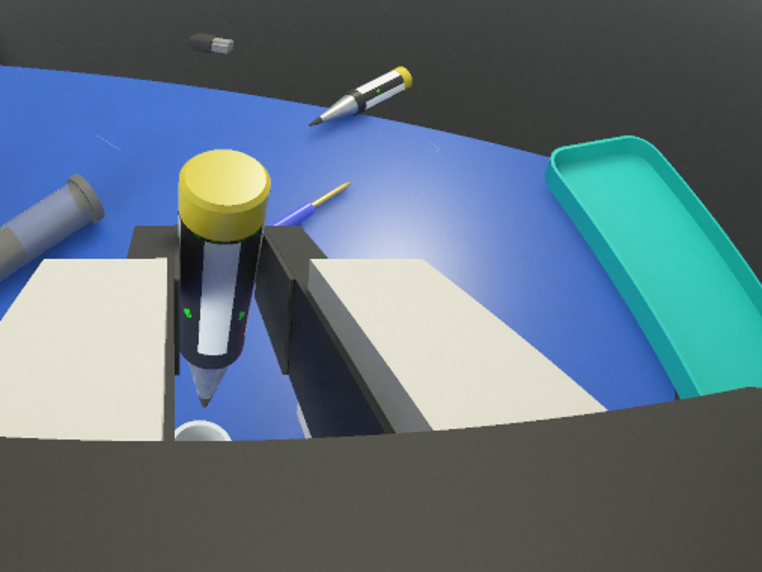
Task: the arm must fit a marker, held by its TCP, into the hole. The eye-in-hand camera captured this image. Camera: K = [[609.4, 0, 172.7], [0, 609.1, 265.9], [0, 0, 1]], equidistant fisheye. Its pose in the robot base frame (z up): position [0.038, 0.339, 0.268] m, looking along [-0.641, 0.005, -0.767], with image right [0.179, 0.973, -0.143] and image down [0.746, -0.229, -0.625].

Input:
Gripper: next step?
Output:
It's lined up and straight, so push it straight in.
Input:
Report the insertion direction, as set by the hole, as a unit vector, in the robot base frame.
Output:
[-0.04, -0.14, -0.99]
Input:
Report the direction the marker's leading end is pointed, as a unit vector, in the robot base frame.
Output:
[-0.03, -0.14, -0.99]
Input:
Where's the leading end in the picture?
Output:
(204, 405)
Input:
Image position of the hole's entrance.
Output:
(199, 450)
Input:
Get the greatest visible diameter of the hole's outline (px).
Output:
57
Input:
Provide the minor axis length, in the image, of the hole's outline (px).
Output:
52
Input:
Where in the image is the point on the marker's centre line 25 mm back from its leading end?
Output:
(208, 366)
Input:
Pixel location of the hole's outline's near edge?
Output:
(197, 477)
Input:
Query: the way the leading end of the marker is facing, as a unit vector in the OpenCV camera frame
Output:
[0.00, 0.62, 0.78]
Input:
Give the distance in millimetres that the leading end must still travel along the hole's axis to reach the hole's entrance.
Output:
40 mm
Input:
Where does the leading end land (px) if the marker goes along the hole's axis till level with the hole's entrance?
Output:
(199, 450)
